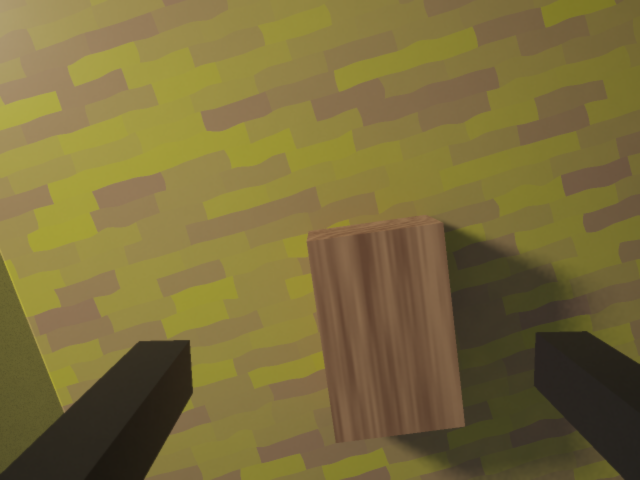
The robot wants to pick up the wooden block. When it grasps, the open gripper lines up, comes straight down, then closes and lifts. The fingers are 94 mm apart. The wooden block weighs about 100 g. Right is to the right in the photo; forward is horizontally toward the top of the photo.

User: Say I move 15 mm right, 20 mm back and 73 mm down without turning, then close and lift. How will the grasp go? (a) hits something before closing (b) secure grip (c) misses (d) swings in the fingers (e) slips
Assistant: b

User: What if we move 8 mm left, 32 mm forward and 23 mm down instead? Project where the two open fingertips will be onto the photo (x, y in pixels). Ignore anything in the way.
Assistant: [181, 239] and [482, 232]

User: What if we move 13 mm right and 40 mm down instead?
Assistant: [256, 321] and [522, 315]
